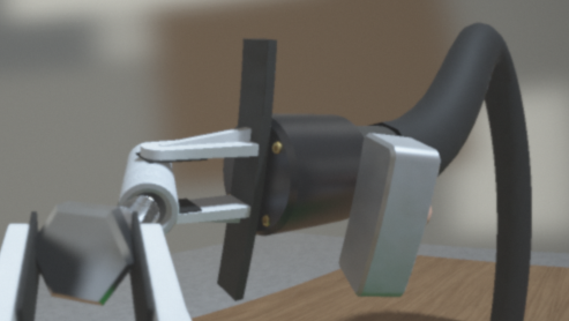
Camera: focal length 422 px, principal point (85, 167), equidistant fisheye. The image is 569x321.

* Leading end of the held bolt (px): (142, 212)
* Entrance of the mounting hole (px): (147, 211)
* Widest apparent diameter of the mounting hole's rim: 37 px
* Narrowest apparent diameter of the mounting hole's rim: 35 px
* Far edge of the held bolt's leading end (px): (141, 229)
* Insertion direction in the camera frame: [0.15, -0.27, 0.95]
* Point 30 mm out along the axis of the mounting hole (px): (146, 250)
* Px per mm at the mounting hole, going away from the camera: 2.7
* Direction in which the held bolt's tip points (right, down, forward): [0.31, -0.02, 0.95]
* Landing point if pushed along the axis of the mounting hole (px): (142, 208)

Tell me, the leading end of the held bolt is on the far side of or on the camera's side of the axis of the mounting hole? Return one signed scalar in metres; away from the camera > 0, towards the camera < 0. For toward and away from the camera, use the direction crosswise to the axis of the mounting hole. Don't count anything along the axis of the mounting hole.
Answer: -0.0010

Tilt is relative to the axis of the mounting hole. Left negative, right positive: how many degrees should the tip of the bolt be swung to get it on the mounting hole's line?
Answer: -10°

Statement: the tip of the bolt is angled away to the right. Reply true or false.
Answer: true

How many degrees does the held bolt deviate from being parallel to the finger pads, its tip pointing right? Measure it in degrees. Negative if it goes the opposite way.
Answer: 18

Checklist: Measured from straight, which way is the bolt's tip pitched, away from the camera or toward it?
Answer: The tip is pitched 14° away from the camera.

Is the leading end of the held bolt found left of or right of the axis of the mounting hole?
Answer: Left

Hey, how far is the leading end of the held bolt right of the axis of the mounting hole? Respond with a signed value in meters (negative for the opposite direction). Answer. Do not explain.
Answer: -0.0018
